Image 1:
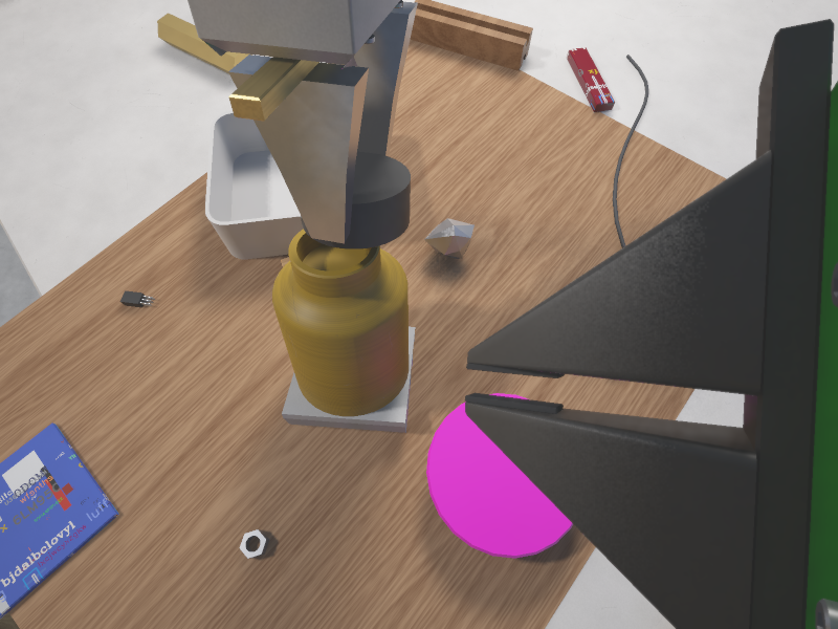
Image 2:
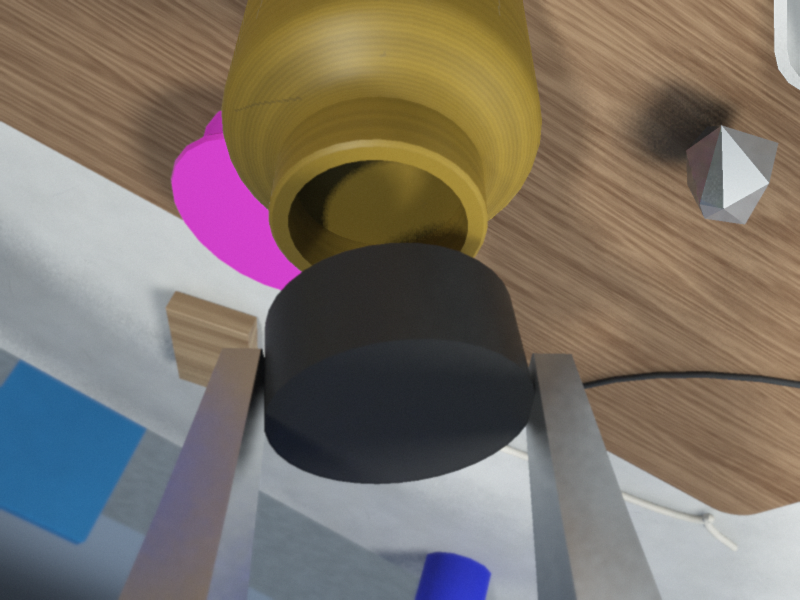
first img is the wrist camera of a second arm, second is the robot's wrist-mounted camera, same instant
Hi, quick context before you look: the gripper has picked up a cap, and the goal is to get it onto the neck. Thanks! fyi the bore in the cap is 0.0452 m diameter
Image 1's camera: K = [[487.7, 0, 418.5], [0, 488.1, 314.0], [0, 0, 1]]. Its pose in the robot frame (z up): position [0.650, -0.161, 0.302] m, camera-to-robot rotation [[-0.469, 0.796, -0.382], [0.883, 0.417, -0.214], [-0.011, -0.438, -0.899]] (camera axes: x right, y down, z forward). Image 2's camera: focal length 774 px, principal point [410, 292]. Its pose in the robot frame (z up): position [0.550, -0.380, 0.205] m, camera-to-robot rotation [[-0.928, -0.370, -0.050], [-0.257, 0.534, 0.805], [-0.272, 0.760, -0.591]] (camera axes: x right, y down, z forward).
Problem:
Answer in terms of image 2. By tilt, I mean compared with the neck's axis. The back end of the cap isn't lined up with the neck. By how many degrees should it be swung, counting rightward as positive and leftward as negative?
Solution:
-7°
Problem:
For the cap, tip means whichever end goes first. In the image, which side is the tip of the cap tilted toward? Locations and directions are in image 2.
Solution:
Left
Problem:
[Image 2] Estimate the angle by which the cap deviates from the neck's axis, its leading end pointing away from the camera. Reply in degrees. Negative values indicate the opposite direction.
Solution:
0
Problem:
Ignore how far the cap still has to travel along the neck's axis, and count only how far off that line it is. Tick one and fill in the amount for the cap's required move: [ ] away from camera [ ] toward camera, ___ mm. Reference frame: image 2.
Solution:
Toward camera, 11.6 mm
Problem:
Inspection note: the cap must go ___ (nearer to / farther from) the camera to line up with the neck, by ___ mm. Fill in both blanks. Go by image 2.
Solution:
Nearer to, 11.6 mm
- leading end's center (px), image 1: [356, 219]
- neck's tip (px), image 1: [334, 245]
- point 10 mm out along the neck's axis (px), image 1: [331, 228]
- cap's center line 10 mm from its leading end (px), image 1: [355, 199]
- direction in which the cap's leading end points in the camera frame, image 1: [-0.03, 0.74, 0.67]
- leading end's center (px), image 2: [390, 327]
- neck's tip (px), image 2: [378, 229]
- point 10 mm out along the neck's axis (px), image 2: [376, 266]
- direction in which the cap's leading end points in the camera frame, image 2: [-0.11, -0.76, 0.64]
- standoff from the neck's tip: 15.7 mm
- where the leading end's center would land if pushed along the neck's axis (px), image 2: [391, 268]
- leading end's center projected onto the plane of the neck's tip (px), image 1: [359, 245]
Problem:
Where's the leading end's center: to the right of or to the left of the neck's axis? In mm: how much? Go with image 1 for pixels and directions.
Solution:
11.8 mm right
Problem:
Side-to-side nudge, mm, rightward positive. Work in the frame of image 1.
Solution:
-11.8 mm
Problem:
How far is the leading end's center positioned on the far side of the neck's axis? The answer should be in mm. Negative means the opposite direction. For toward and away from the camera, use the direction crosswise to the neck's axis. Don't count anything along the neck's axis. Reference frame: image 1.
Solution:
-2.2
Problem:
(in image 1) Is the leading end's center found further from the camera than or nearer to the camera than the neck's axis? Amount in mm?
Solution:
2.2 mm nearer
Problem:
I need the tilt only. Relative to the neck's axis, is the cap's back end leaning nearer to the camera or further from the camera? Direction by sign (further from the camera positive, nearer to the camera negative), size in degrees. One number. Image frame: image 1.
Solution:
6
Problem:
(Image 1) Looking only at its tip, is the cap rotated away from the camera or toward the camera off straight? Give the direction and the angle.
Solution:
Toward the camera, 6°
